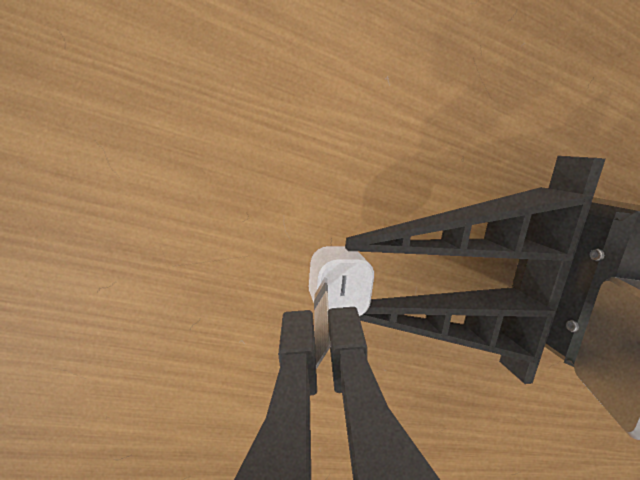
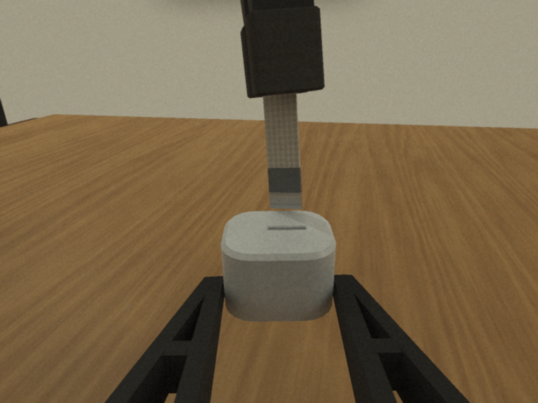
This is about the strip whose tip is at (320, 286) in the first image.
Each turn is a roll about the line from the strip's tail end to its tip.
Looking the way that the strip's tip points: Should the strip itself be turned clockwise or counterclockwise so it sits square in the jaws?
counterclockwise
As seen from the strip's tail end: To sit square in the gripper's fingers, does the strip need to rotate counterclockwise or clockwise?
counterclockwise
